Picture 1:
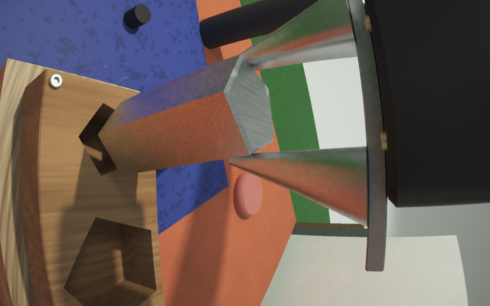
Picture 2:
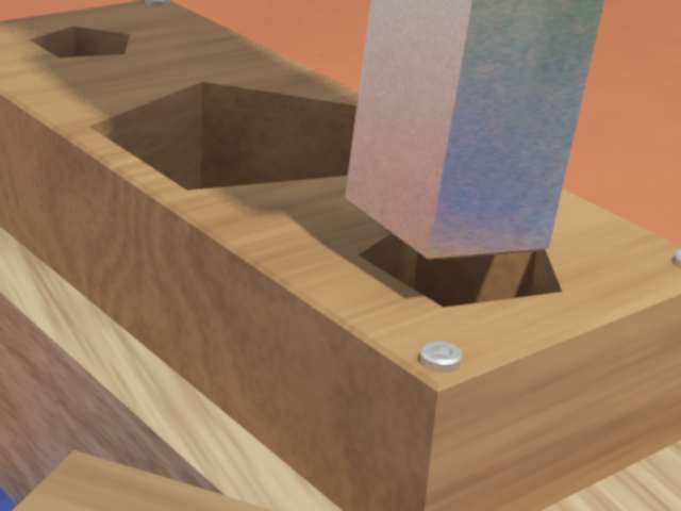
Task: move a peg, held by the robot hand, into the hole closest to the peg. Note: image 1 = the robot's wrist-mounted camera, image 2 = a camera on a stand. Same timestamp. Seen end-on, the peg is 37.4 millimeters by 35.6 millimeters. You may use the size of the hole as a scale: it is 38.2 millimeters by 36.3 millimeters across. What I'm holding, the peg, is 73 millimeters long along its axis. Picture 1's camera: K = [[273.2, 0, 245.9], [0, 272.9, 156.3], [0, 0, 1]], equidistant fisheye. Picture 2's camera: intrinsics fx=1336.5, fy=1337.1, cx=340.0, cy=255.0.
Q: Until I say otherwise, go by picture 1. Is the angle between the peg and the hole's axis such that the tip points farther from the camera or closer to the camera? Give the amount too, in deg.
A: closer, 1°

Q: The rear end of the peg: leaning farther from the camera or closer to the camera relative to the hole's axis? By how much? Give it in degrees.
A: farther, 1°

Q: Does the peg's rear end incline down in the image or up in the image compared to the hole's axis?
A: up

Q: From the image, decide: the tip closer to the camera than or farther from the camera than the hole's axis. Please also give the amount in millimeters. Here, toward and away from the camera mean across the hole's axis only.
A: farther, 4.2 mm

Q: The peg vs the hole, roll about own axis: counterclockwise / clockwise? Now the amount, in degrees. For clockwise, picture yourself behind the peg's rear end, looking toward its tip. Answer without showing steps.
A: clockwise, 1°

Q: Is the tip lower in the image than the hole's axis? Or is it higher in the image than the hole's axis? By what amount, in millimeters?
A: lower, 1.2 mm

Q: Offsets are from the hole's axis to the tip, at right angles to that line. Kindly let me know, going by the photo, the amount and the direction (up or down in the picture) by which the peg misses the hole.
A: Down, 1.2 mm

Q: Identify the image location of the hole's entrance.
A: (110, 139)

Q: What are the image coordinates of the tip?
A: (128, 139)

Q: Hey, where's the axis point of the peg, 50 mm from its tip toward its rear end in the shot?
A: (204, 117)

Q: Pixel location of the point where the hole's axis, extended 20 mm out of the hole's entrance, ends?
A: (133, 135)

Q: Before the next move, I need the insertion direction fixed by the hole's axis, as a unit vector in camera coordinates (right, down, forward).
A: [-0.88, 0.05, 0.47]

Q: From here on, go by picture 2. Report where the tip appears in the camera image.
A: (452, 213)

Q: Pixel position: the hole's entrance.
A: (464, 258)

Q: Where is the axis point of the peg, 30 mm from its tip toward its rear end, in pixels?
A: (479, 60)

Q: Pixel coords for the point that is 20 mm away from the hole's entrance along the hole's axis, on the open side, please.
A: (476, 159)

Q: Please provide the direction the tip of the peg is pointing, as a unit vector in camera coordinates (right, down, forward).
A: [-0.11, 0.85, 0.51]

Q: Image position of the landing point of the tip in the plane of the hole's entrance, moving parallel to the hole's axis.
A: (446, 263)

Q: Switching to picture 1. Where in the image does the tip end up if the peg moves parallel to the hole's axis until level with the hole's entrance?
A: (117, 141)

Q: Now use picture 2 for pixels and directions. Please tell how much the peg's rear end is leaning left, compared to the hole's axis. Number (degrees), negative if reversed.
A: -3

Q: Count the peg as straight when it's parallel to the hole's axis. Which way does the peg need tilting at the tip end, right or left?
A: Right
